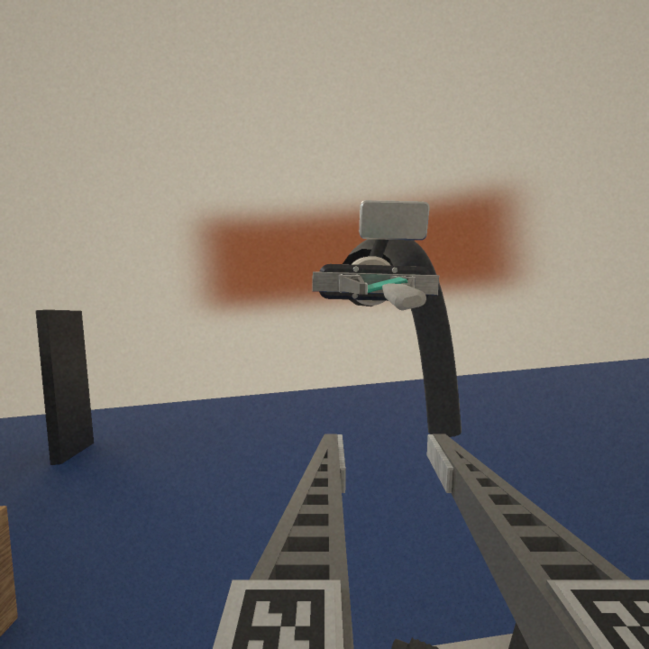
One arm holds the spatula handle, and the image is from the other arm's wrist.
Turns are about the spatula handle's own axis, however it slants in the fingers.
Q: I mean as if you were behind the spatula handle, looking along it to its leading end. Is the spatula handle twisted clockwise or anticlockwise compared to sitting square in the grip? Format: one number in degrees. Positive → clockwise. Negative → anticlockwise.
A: 16
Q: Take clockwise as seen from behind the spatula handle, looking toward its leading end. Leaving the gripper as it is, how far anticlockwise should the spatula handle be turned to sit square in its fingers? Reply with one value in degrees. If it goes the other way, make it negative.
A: 16
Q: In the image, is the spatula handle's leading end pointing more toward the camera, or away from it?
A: Toward
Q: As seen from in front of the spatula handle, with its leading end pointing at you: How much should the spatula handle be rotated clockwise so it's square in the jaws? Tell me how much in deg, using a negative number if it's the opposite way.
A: 16
